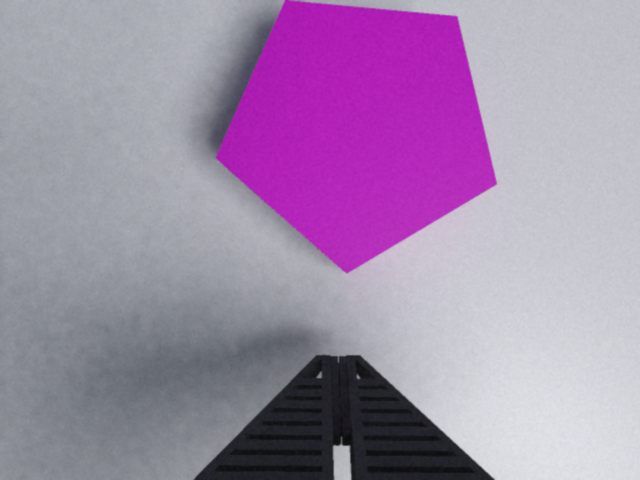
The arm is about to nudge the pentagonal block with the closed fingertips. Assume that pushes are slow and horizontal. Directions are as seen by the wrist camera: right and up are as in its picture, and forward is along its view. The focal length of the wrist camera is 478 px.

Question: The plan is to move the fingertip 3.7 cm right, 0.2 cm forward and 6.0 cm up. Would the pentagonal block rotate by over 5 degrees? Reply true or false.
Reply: true

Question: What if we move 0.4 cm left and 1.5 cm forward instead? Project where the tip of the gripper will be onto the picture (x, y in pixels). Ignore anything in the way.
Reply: (325, 349)

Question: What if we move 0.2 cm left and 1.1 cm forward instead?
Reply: (331, 351)

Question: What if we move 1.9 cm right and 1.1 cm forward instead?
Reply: (394, 352)

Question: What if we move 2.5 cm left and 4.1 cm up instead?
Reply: (254, 223)
